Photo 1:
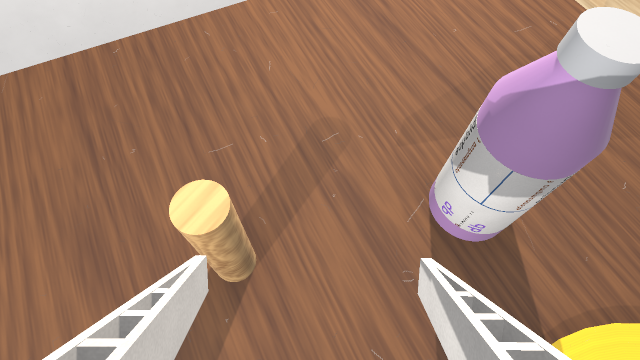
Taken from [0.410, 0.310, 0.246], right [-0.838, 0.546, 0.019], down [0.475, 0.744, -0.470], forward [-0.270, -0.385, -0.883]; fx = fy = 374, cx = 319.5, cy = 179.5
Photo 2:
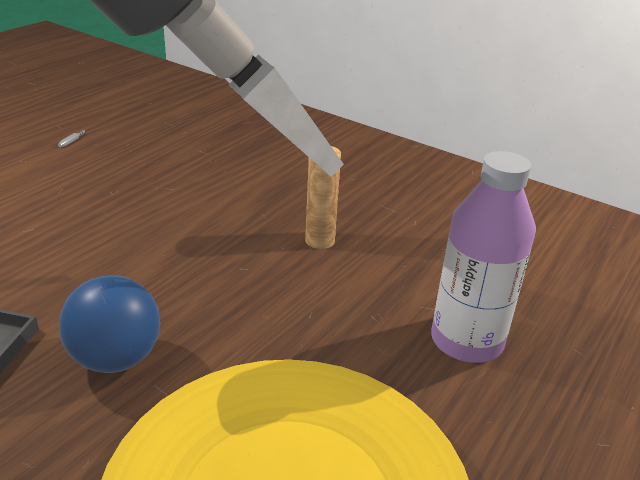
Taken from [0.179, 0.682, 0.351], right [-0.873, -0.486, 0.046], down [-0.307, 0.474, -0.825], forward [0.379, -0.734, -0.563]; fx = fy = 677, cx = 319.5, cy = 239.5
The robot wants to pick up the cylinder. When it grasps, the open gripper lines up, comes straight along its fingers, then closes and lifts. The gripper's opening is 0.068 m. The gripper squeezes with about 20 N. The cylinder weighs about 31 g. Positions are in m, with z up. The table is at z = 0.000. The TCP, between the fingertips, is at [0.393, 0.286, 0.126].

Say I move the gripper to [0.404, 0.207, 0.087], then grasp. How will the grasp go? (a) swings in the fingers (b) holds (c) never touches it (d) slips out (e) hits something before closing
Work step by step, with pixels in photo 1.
Open fingertips: [138, 168] and [279, 170]
Their height above the table: 0.087 m
Way in: clear.
The fingers overlap it by 0.009 m from their tips.
They meet a corner or a slope.
That's too steep for friction to hold.
Answer: d

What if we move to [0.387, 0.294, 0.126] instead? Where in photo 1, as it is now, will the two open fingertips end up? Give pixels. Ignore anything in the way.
[238, 283] and [452, 285]

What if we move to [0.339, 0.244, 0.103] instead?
[288, 143] and [437, 146]
